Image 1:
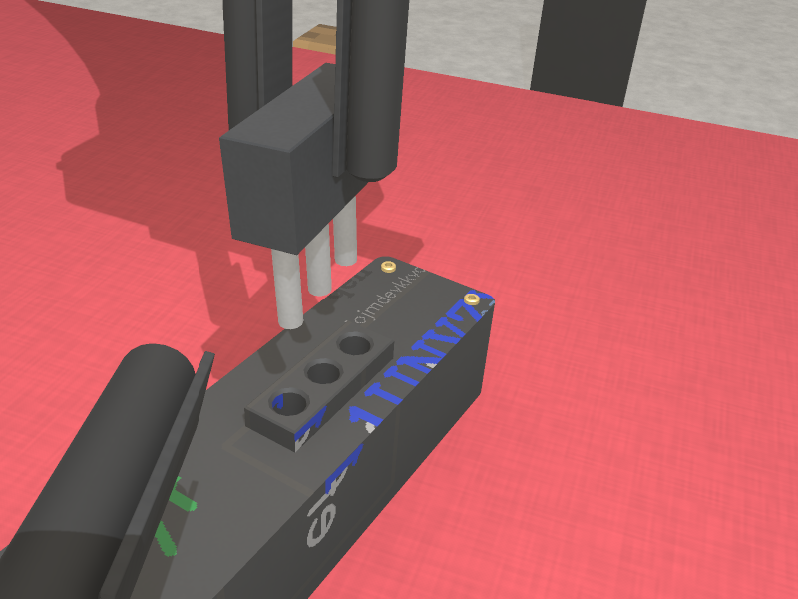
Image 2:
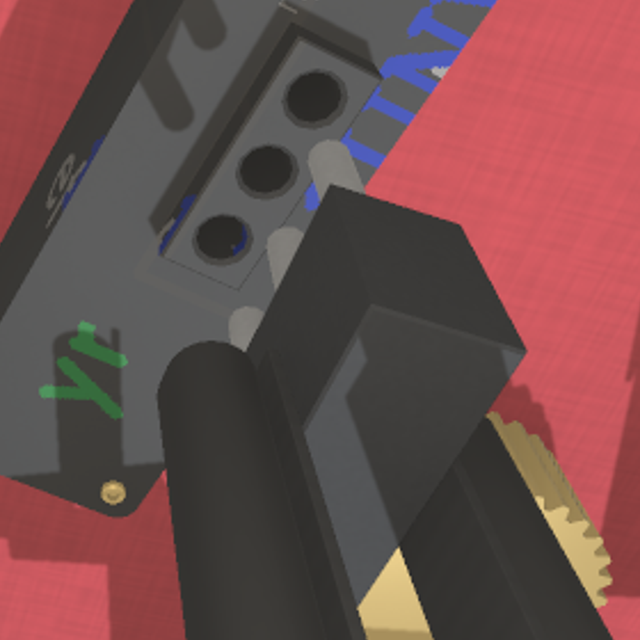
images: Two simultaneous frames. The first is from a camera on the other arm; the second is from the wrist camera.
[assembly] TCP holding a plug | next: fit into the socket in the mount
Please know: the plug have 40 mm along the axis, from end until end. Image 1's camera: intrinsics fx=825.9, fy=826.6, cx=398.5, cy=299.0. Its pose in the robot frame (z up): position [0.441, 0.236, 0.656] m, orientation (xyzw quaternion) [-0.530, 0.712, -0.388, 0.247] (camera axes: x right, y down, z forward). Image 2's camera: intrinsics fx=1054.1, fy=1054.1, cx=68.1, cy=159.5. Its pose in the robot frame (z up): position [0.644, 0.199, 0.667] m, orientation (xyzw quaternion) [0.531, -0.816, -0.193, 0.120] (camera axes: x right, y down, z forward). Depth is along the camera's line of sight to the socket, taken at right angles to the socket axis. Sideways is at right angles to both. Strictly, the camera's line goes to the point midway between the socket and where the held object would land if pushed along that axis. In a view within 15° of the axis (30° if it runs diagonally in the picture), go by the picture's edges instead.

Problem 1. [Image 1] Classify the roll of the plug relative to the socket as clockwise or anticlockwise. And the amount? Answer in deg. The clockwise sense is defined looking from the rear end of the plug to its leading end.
anticlockwise, 9 degrees
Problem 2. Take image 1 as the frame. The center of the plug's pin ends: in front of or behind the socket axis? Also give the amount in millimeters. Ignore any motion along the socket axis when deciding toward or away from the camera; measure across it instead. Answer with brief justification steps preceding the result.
Image 1: leading end at (320, 289), socket at (323, 371)
Image 2: leading end at (286, 244), socket at (267, 172)
Let g be the gap along the axis, d the offset away from image 1's camera, and s the offset to the right in image 1
s ≈ -0.9 mm
In image 1 it looks 16.7 mm out along the axis: 0.76 g + 0.65 d = 16.7
In image 2 it looks 8.7 mm out along the axis: 0.48 g - 0.86 d + 0.18 s = 8.7
Solving: g = 20.8 mm, d = 1.3 mm
Answer: behind, 1.3 mm
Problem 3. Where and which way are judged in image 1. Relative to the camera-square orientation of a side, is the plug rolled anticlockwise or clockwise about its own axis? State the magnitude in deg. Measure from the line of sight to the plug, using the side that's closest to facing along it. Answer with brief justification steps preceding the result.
Across its leading end, its midline runs from (310, 286) to (329, 291)
Square to the camera, that would run from (309, 289) to (330, 288)
So it's rolled about 30° clockwise
Answer: clockwise, 30 degrees
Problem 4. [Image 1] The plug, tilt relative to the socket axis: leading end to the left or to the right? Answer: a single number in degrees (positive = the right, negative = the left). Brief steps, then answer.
Leading end at (320, 289)
30 mm back along its center line: (312, 155)
If it were straight, that would be at (320, 154)
The difference has a component of 8.3 px to the left
At about 5.5 px/mm, that's 8.3 / 5.5 = 1.5 mm
Its rear end leans asin(1.5 / 30) = 3° that way, so its leading end points to the right
Answer: +3
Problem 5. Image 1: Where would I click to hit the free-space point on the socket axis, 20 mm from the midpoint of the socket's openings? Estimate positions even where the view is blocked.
(324, 296)
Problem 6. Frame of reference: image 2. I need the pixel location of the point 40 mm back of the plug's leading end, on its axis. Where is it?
(347, 496)
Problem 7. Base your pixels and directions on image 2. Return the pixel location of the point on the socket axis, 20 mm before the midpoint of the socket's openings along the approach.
(294, 248)
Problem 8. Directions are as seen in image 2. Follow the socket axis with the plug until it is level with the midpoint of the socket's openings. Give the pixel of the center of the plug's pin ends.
(259, 165)
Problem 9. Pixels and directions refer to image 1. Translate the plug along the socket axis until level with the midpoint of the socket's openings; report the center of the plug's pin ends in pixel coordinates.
(319, 367)
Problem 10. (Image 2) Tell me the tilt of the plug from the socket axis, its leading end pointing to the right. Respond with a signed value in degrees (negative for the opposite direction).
+3
